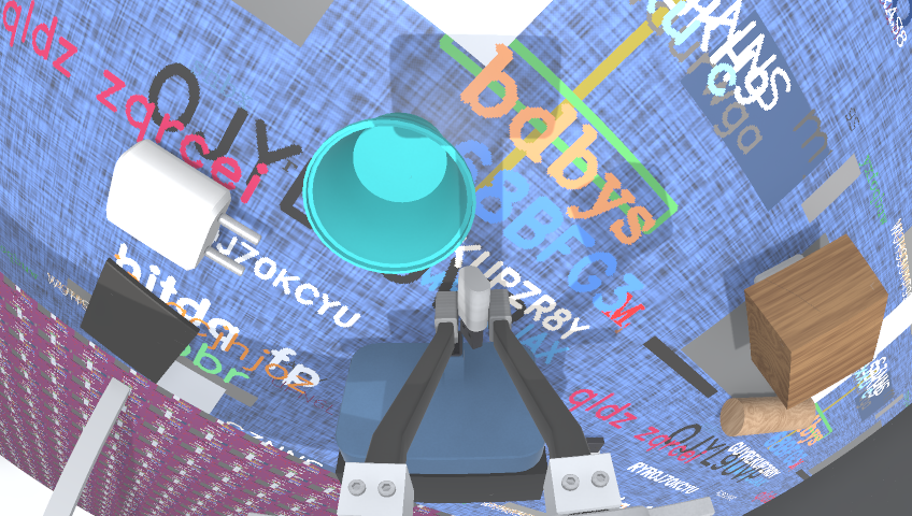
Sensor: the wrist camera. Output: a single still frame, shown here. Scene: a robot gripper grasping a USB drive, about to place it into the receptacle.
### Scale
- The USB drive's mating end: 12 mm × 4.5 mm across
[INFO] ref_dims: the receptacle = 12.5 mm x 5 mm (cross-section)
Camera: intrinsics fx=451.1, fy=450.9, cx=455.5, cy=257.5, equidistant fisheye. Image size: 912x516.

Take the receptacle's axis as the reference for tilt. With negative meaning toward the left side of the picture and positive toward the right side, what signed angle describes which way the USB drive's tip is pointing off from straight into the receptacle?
-2°

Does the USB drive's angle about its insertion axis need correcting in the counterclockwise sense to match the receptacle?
No.

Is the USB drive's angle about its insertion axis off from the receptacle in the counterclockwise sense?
Yes.

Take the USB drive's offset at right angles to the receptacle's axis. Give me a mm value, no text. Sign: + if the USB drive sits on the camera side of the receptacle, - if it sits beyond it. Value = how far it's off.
-2.1

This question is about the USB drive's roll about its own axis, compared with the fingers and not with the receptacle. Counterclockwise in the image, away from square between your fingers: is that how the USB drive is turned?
Yes

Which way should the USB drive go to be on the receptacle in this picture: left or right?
left

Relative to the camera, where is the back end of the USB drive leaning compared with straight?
Toward the camera
